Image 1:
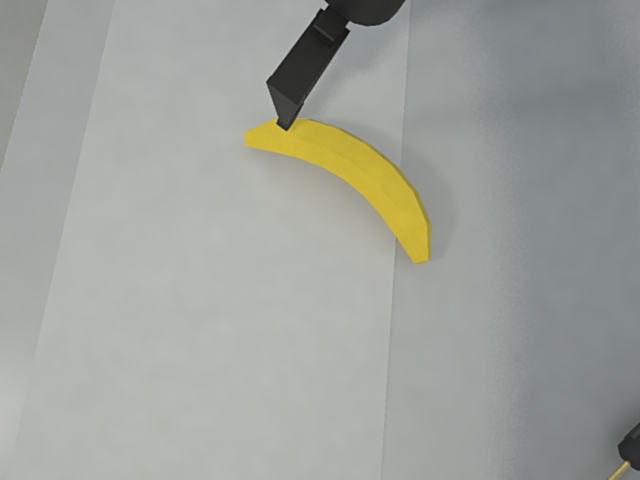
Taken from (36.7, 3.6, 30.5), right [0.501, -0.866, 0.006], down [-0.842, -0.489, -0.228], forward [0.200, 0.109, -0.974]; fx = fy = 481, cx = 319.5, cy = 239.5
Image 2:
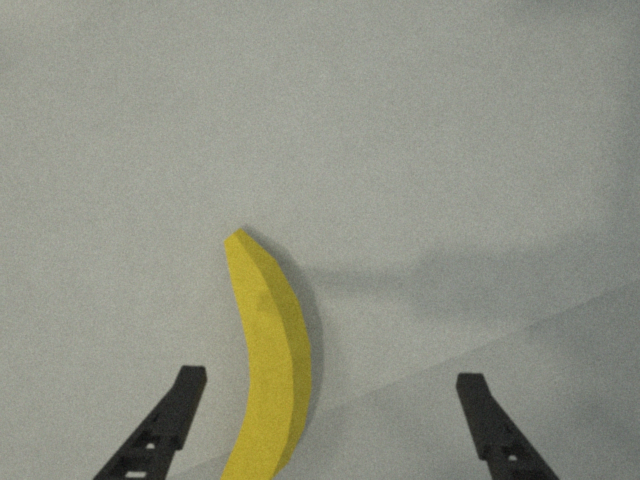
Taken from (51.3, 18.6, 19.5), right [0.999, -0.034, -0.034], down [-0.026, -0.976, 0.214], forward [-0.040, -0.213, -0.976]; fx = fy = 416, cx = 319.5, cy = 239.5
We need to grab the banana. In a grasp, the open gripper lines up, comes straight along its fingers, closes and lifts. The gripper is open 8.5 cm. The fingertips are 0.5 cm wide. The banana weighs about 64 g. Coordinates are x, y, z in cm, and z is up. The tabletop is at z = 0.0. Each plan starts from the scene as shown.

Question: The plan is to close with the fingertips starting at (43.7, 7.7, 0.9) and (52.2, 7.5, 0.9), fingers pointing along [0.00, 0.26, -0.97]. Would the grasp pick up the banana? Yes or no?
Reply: Yes

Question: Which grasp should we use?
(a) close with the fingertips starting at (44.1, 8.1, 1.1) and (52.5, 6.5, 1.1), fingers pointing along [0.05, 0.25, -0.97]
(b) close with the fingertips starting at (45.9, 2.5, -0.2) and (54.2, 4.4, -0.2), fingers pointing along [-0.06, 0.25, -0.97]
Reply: (a)

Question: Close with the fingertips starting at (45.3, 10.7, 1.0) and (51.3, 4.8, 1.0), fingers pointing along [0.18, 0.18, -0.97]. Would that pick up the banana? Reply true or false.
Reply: true

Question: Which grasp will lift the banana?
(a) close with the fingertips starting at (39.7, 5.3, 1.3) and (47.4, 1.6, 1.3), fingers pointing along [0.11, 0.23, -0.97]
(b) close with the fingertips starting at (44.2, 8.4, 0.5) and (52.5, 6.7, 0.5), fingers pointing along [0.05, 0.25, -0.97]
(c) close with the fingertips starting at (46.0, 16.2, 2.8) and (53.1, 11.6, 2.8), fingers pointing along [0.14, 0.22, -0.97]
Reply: (b)

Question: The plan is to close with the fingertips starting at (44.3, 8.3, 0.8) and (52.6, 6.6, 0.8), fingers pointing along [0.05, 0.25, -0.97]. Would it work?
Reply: Yes

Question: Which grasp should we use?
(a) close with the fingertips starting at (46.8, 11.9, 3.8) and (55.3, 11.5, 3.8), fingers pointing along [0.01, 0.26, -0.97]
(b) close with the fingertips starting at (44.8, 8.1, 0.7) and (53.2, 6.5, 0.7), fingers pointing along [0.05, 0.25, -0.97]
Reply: (b)
